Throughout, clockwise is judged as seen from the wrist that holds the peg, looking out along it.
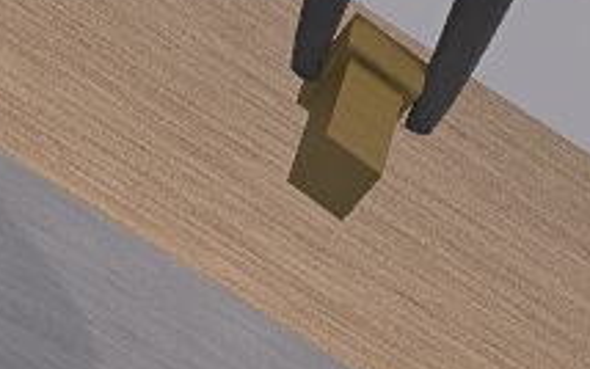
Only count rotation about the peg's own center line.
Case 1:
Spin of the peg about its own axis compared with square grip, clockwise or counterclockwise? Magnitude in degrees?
counterclockwise, 12 degrees

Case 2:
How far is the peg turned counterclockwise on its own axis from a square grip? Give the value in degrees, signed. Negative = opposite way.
12
